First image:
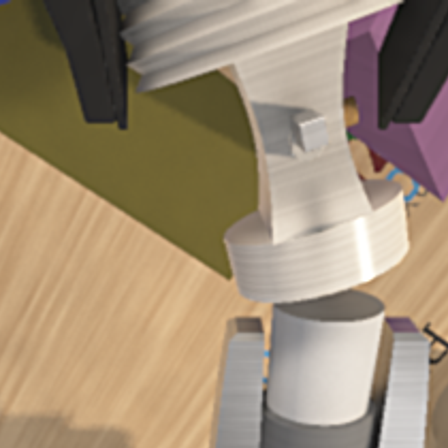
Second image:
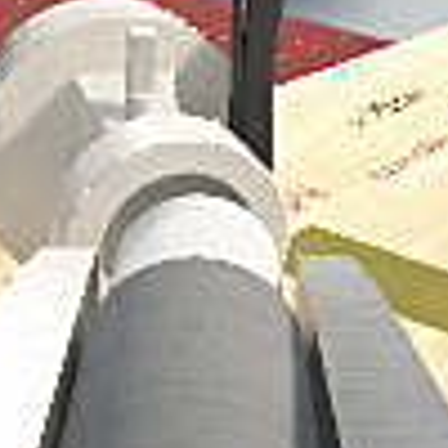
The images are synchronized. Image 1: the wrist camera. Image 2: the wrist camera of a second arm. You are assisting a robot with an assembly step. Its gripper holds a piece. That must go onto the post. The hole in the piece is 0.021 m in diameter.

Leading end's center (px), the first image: [320, 267]
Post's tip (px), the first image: [328, 302]
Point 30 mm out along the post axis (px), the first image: [351, 115]
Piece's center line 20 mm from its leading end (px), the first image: [297, 146]
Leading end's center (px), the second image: [180, 248]
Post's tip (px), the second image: [197, 271]
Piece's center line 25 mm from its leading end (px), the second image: [136, 180]
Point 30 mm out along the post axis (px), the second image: [200, 181]
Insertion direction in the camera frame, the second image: [0.04, 0.26, -0.96]
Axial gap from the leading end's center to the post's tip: 6 mm
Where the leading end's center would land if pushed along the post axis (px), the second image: [178, 271]
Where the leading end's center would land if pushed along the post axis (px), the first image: [316, 302]
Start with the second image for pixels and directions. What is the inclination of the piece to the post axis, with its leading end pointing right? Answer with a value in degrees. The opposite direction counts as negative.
16.7
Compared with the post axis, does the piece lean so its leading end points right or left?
Right
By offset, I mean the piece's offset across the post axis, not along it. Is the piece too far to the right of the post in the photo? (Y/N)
N
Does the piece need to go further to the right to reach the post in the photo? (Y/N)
Y
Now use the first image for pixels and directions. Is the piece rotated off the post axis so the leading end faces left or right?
Right
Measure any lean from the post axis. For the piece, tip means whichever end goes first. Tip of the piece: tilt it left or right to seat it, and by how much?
Left by 16.5°
